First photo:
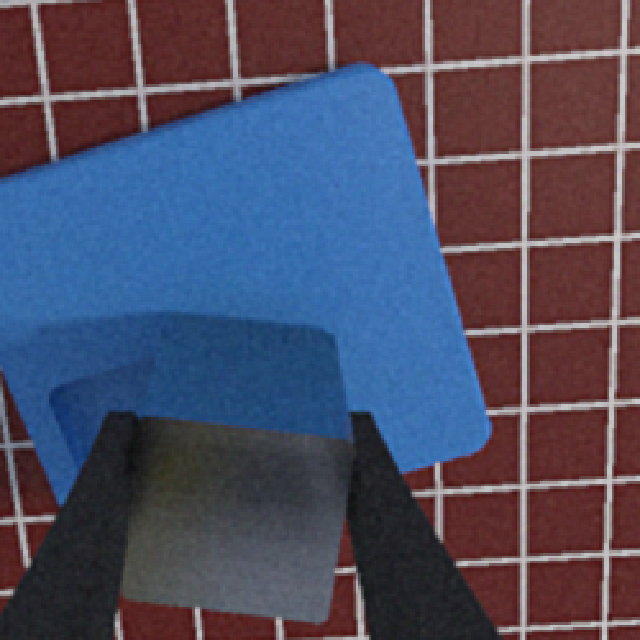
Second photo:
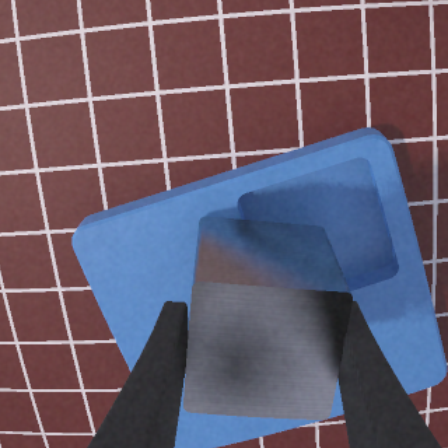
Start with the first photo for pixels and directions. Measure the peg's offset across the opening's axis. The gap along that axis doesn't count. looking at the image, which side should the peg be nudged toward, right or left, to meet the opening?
left
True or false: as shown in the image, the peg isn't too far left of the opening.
True
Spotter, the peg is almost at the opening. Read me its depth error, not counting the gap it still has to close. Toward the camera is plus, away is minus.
+14.1 mm
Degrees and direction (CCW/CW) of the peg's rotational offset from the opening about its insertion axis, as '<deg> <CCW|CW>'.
24.4 CW
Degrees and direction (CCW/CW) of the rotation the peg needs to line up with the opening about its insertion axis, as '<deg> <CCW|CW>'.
24.4 CCW
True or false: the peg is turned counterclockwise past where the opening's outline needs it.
False
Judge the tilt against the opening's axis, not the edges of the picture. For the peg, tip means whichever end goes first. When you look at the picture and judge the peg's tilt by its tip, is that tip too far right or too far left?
The tip is too far right.
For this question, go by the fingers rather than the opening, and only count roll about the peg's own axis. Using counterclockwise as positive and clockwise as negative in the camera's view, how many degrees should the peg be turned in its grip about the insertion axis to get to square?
+6.1°
